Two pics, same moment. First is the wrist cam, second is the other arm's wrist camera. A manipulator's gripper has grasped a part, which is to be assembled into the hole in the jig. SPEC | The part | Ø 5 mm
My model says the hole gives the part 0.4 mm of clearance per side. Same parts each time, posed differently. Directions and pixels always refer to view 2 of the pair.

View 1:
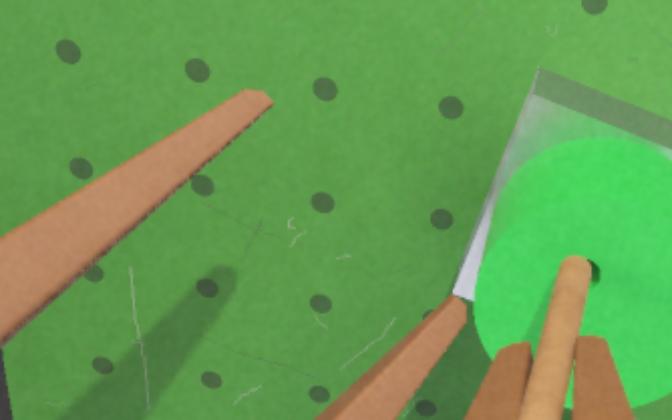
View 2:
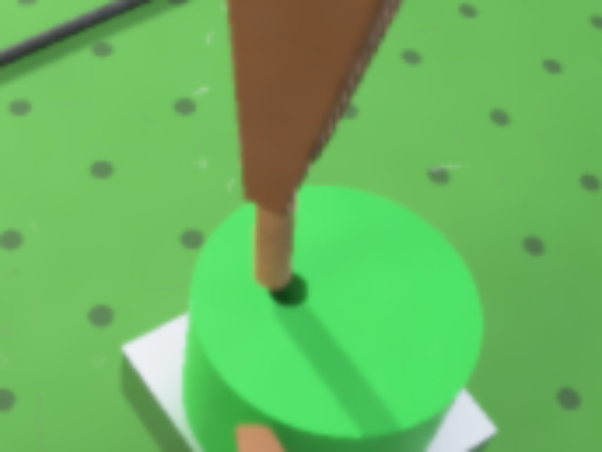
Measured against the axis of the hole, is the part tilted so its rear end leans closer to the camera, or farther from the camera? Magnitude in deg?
closer, 2°

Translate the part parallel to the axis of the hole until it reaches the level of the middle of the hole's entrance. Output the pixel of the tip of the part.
(269, 285)

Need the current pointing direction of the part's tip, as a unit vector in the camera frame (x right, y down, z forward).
[0.09, 0.46, 0.88]

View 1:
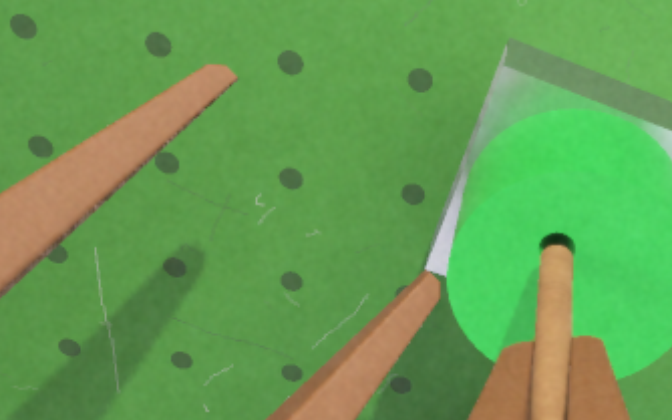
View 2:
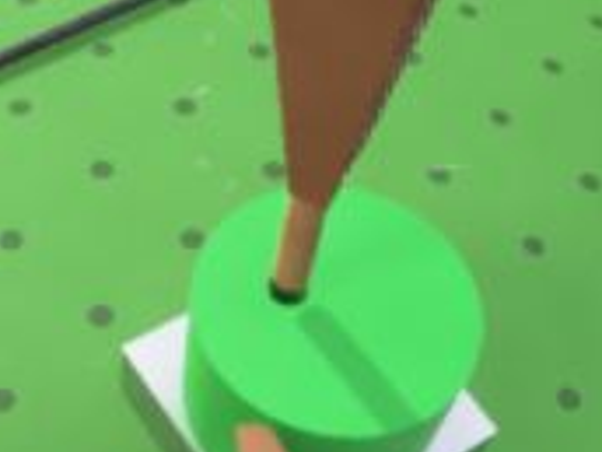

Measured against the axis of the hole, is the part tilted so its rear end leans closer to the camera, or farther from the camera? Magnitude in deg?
0°

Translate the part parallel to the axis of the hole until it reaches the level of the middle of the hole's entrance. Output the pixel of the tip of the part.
(288, 289)

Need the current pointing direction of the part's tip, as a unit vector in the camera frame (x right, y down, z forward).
[0.00, 0.48, 0.88]

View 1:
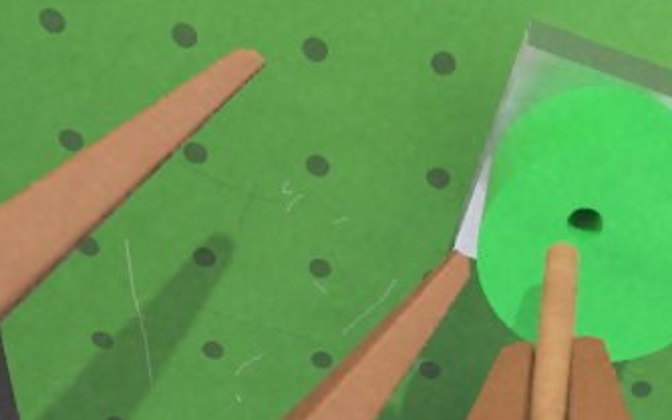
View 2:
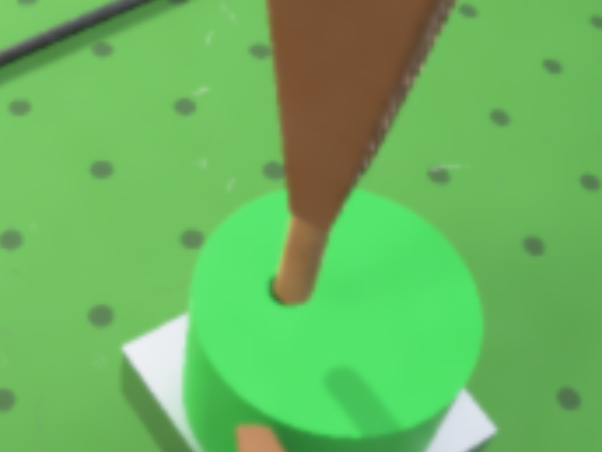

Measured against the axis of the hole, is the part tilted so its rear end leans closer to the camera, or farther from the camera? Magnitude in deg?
closer, 2°

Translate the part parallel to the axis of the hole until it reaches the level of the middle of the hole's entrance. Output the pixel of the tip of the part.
(287, 314)

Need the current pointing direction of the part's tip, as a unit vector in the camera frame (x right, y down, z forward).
[0.00, 0.45, 0.89]
